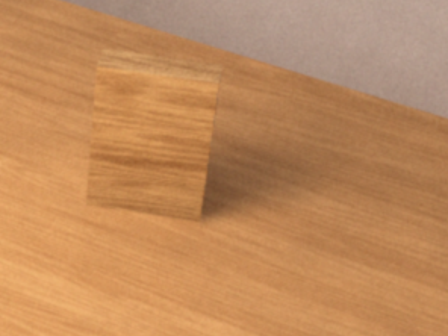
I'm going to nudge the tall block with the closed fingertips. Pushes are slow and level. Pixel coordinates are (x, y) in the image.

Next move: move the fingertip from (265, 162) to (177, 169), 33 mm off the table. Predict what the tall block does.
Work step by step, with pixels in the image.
In the image, it goes mostly left.
The center of mass is at (151, 137). Projected to the push's height, it's at (149, 159).
The push's line passes below the center of mass.
Pushing left, below the center of mass, turns it clockwise.
Answer: It slides, and turns clockwise by about 10° (seen from above).
